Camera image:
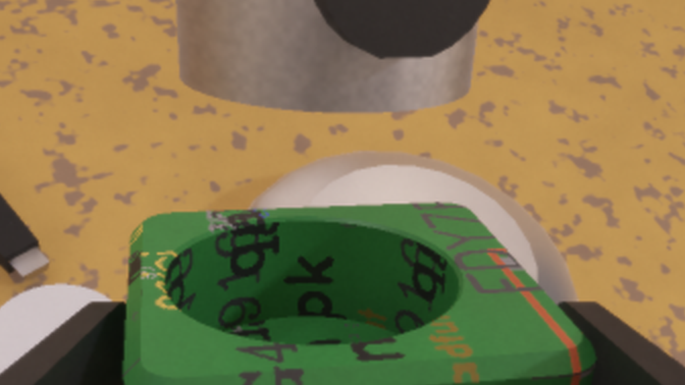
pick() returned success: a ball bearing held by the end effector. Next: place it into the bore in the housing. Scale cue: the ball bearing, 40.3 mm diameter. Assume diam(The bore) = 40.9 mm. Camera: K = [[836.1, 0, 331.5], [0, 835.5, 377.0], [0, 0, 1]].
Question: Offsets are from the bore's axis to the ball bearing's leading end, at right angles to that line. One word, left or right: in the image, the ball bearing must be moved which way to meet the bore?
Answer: left
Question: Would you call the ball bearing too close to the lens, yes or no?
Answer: No
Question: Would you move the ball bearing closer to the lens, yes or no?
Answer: Yes
